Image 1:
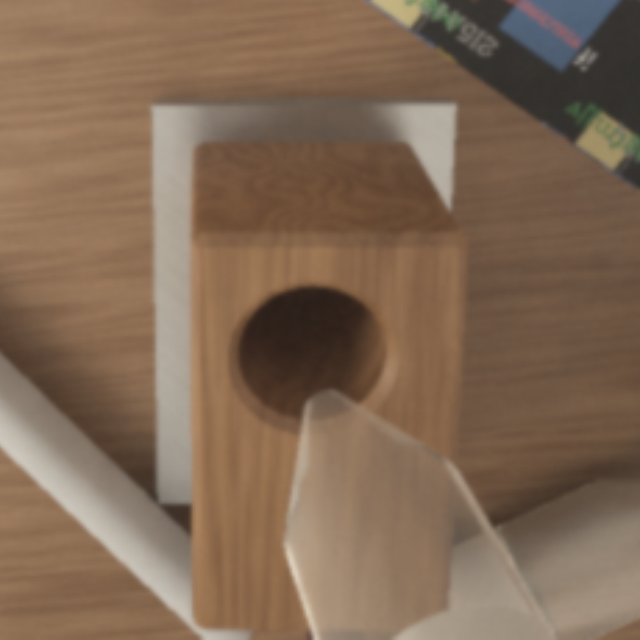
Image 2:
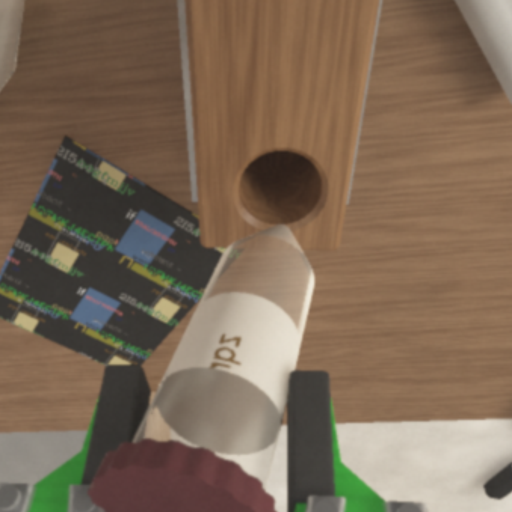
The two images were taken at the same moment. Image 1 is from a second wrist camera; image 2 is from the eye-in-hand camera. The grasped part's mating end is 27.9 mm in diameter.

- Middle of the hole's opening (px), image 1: (313, 359)
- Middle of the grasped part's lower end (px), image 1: (325, 407)
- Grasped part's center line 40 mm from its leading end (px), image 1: (418, 613)
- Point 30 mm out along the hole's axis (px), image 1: (334, 467)
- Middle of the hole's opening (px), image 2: (280, 192)
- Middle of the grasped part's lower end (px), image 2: (280, 234)
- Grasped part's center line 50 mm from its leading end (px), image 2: (245, 333)
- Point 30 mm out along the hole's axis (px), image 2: (280, 245)
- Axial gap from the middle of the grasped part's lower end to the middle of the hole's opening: 19.4 mm
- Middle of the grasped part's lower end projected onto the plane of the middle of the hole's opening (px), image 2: (280, 201)
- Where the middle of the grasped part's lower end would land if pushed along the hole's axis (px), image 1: (312, 343)

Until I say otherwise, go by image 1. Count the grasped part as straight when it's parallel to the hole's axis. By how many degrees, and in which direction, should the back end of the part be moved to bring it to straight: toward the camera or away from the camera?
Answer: 6°, toward the camera

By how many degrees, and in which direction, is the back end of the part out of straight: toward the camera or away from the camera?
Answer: 6°, away from the camera

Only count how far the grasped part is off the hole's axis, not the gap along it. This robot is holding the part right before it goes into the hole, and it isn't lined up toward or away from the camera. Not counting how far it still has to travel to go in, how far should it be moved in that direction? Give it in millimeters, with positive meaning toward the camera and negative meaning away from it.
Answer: -3.4 mm

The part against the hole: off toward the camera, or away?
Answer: toward the camera

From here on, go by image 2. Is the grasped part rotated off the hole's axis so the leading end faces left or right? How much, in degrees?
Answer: Right, 10 degrees
